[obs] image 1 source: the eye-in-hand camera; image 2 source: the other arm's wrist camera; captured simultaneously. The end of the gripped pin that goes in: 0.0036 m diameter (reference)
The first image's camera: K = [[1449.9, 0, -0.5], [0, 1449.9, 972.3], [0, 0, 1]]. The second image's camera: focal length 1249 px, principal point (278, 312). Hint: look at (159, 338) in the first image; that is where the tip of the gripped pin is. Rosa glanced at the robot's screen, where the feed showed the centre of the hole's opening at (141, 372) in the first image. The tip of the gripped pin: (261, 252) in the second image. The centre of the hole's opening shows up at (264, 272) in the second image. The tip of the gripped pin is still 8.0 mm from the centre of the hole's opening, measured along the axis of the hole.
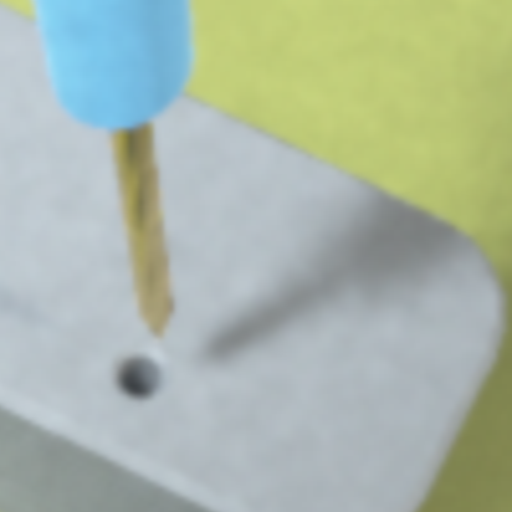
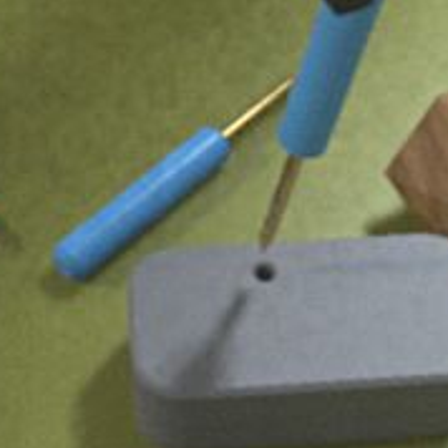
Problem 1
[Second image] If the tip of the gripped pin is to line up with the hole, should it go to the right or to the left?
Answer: right
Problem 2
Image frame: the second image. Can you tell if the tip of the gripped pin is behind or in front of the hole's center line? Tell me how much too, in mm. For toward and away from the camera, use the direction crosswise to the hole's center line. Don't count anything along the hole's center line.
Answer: 0.0 mm
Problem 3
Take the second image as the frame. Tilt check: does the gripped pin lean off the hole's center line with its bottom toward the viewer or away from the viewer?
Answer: toward
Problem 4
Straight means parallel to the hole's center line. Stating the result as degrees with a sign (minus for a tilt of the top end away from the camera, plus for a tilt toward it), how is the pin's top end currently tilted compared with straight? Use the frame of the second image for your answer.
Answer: -6°
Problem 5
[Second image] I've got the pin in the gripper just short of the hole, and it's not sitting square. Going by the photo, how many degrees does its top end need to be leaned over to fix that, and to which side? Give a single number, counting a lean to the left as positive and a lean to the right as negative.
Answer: 10°
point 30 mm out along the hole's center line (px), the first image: (180, 190)
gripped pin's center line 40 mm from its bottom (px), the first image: (118, 40)
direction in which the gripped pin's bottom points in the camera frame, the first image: [0.19, 0.14, 0.97]
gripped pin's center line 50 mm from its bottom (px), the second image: (317, 97)
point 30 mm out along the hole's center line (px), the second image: (272, 195)
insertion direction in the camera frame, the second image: [-0.07, 0.54, 0.84]
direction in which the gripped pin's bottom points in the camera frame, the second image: [-0.24, 0.60, 0.76]
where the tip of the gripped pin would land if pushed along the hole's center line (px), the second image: (259, 271)
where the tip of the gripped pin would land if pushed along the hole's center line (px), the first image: (150, 379)
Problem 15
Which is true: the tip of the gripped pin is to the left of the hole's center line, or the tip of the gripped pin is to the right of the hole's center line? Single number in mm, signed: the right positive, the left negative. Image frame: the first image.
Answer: 1.2
